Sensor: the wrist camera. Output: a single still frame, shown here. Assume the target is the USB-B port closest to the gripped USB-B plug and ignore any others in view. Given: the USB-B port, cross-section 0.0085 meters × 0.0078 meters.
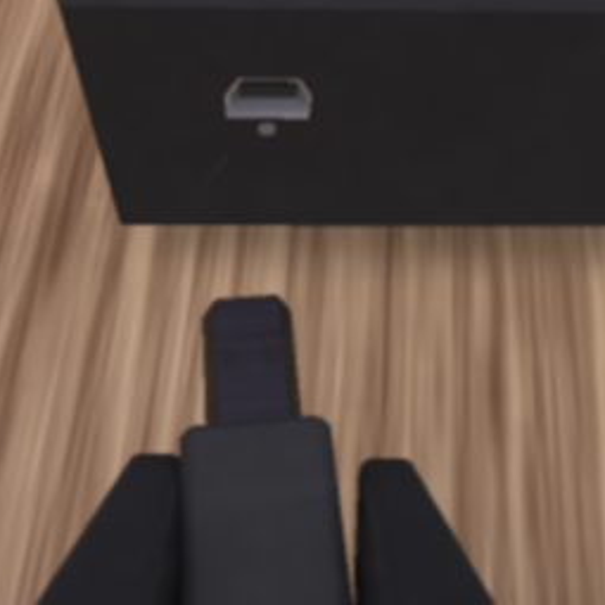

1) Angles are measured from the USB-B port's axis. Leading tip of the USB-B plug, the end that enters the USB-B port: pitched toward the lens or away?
Away
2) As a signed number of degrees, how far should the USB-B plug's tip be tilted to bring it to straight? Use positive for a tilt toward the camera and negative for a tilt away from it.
+12°
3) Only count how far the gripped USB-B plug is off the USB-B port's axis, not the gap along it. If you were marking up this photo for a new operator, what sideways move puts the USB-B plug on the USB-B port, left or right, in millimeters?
Right, 2 mm
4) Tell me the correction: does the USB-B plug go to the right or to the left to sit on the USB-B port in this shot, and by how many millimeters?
To the right, 2 millimeters
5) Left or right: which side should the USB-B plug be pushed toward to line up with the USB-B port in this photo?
right
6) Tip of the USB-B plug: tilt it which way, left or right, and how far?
4° to the right
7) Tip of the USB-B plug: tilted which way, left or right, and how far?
4° to the left
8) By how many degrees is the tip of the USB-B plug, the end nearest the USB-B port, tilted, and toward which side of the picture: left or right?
4° to the left
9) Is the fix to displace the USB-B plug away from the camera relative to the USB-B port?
Yes
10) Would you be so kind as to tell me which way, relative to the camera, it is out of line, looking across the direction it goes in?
Toward the camera
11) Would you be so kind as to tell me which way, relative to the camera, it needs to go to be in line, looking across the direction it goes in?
Away from the camera
